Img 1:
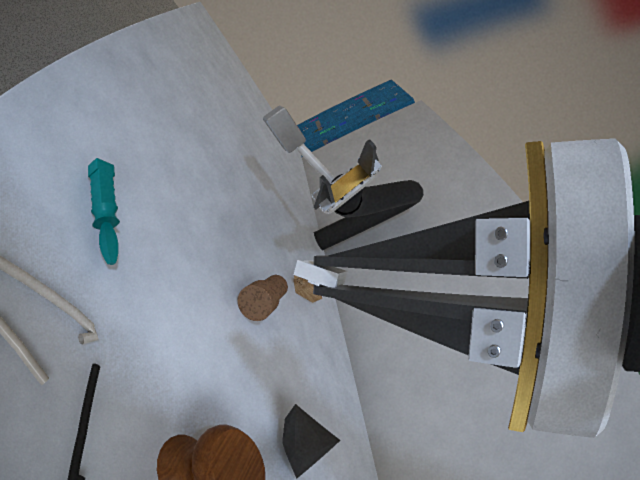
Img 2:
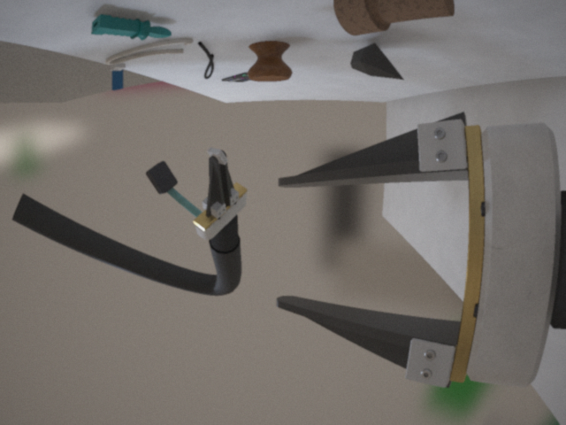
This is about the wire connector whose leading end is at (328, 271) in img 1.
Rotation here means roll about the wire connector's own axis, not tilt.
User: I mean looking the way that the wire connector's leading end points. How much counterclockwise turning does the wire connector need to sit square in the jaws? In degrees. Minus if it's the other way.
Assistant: 15.1

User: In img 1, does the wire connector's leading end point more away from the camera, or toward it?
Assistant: Away

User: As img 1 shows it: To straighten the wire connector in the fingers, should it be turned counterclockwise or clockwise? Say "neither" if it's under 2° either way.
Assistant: Counterclockwise
